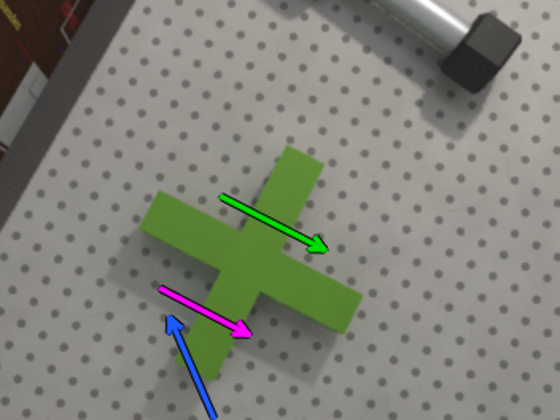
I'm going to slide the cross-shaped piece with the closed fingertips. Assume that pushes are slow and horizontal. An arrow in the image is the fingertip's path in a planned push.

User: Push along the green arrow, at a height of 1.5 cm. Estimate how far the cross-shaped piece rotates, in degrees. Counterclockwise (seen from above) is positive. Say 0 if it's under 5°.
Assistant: -40
